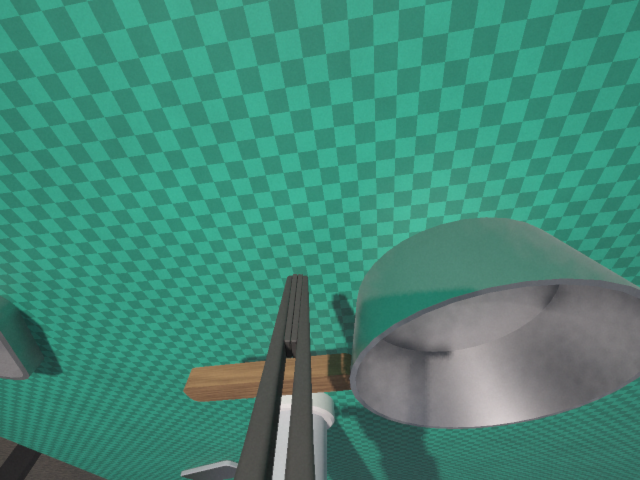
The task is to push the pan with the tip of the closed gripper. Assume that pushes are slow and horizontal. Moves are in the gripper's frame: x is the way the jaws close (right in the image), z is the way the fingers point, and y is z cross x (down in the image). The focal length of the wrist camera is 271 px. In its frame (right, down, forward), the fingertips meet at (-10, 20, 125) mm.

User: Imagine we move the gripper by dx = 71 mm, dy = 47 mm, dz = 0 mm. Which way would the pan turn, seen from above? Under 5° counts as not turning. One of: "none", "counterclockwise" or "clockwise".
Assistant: none
